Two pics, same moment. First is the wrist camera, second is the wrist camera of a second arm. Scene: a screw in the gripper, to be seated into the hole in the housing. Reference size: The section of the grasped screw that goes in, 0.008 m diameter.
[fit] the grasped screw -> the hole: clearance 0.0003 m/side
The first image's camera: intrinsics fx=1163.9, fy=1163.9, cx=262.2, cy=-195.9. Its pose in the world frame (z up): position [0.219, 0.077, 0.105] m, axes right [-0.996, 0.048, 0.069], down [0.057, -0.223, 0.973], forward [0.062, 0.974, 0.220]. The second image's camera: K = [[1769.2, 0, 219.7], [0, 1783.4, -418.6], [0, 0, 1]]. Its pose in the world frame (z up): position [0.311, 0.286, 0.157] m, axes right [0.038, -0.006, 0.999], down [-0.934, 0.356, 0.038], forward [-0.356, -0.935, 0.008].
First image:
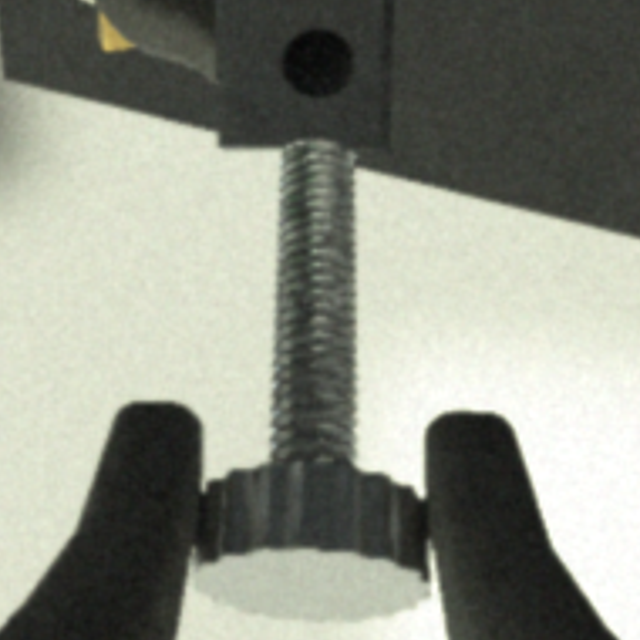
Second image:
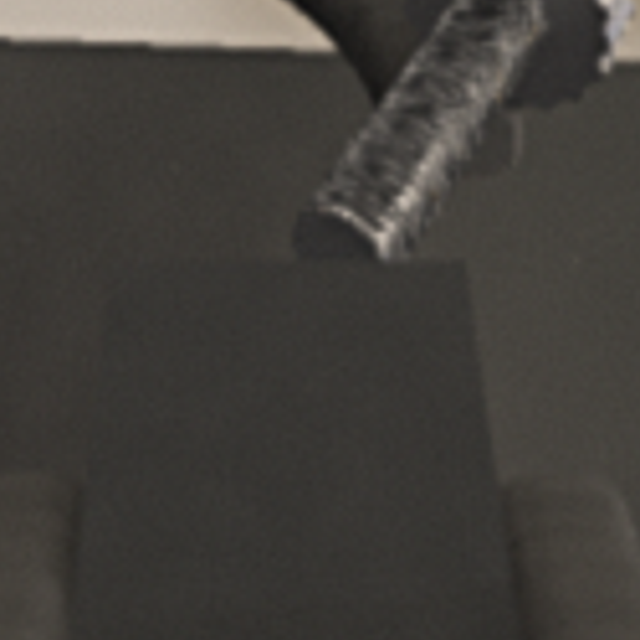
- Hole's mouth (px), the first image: [318, 63]
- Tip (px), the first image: [317, 157]
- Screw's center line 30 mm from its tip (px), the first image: [313, 472]
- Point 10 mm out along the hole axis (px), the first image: [318, 107]
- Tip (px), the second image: [339, 258]
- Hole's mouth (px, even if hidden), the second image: [275, 395]
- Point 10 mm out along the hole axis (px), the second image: [274, 281]
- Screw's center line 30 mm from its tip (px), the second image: [492, 28]
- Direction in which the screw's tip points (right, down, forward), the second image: [-0.48, 0.33, -0.81]
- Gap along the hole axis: 12.2 mm
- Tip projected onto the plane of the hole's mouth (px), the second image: [346, 394]
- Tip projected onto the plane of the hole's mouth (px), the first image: [317, 100]
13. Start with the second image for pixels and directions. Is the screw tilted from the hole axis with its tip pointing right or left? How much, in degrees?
Left, 28°
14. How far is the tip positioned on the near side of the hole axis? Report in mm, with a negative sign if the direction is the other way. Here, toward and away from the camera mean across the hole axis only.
0.0
